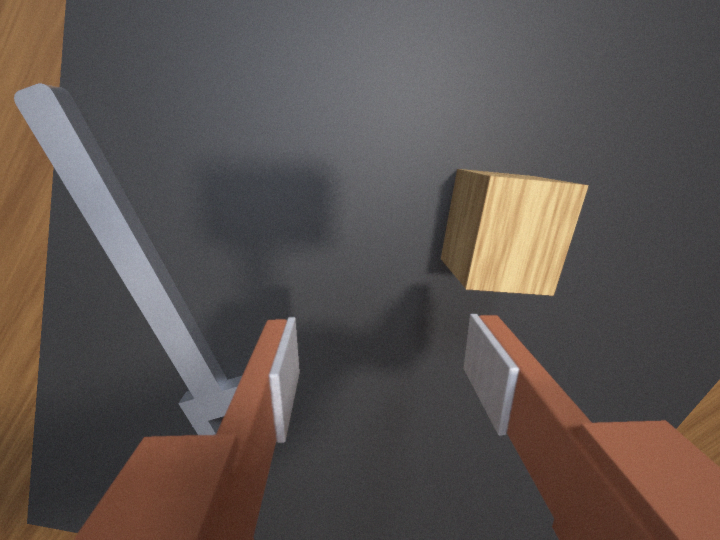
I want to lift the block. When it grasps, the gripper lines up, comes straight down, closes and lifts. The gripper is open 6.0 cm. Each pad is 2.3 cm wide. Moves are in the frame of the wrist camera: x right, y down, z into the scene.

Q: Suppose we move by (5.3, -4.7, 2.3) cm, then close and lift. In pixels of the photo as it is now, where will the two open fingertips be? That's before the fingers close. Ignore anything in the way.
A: (433, 220) and (574, 219)

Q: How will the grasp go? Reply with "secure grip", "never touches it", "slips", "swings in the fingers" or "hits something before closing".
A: secure grip

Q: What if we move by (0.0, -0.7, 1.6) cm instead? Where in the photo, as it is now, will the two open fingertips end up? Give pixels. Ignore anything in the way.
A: (305, 319) and (453, 316)

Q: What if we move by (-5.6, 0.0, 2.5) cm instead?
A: (176, 332) and (317, 329)

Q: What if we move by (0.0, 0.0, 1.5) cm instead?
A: (304, 337) and (454, 333)

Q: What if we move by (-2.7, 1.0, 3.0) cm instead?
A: (248, 352) and (384, 349)

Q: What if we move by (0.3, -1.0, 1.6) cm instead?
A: (311, 312) and (460, 309)

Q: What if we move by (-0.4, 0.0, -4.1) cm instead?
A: (249, 385) and (506, 378)

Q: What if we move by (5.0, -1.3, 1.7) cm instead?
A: (429, 303) and (575, 300)
